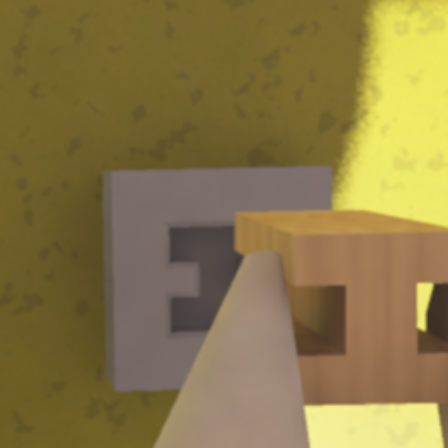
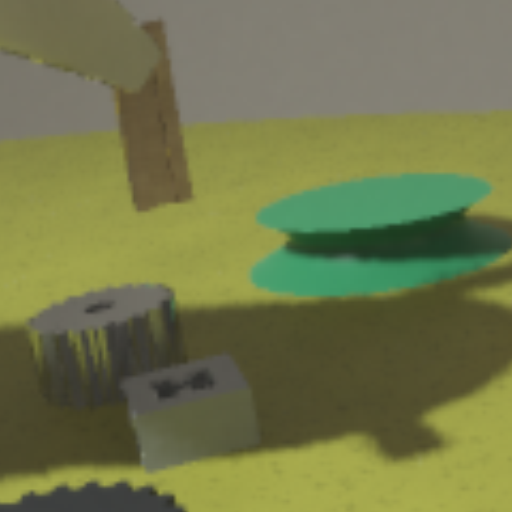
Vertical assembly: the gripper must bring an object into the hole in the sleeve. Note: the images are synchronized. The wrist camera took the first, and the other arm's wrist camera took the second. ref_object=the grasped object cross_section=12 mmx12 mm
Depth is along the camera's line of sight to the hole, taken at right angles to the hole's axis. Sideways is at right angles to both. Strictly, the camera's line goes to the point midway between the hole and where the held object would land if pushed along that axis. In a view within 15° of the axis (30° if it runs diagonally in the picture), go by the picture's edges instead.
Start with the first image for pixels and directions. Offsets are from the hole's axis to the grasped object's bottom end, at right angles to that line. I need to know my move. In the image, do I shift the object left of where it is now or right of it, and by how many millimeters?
Left of it, 0.7 mm
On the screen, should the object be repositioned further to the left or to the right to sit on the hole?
It should be repositioned further to the left.
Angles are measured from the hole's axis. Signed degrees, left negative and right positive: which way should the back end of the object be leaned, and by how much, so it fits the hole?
+3.2°
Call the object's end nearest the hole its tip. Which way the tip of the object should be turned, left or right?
It should be turned to the left.
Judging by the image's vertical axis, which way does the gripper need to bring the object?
Down
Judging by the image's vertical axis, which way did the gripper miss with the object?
Up
